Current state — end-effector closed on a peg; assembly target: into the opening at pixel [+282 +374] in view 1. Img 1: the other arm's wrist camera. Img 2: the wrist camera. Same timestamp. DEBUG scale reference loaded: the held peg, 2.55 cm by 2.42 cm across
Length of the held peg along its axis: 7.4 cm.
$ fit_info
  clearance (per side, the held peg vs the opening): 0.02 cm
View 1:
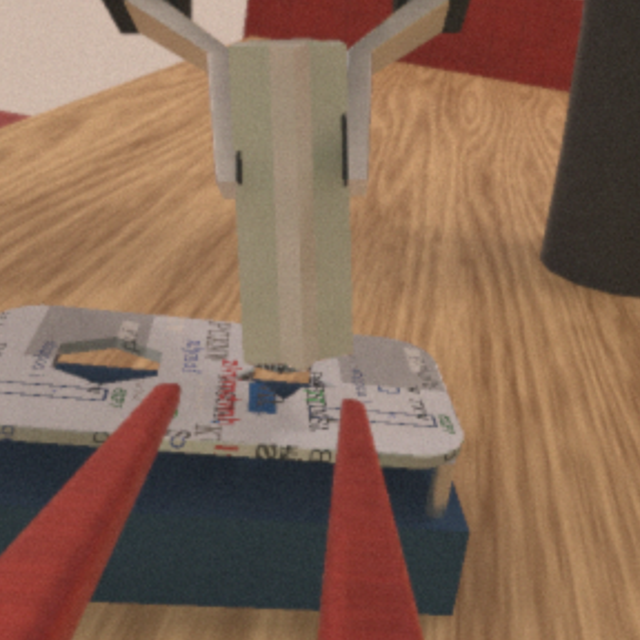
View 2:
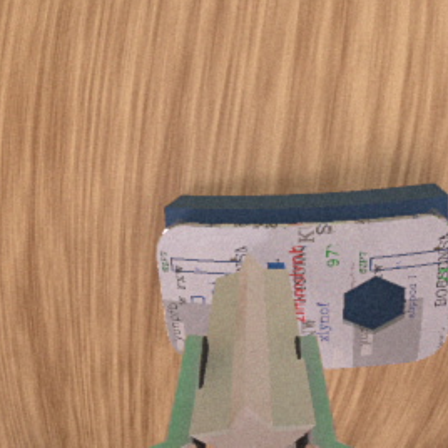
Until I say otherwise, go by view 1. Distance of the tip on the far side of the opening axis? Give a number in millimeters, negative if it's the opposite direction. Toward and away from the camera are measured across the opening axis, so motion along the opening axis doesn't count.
-20.5

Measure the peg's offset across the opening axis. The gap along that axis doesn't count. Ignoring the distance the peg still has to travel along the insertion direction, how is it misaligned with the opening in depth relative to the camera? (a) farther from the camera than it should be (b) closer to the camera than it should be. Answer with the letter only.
b

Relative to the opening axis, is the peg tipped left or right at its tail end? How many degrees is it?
left, 9.8°

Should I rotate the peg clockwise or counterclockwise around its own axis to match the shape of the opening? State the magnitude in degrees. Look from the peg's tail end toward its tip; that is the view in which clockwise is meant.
clockwise, 4.6°

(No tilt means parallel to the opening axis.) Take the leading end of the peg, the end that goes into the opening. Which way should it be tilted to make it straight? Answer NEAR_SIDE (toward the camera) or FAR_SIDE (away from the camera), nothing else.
FAR_SIDE

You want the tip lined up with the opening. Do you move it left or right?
left

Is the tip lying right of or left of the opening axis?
right
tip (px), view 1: (297, 354)
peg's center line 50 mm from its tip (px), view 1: (289, 146)
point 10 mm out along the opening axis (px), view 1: (288, 339)
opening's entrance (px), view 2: (264, 309)
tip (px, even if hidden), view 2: (253, 283)
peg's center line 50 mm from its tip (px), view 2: (254, 376)
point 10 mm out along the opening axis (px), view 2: (261, 322)
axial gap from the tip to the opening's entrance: 15.0 mm
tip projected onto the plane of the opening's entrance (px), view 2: (259, 266)
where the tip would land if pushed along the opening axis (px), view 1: (288, 411)
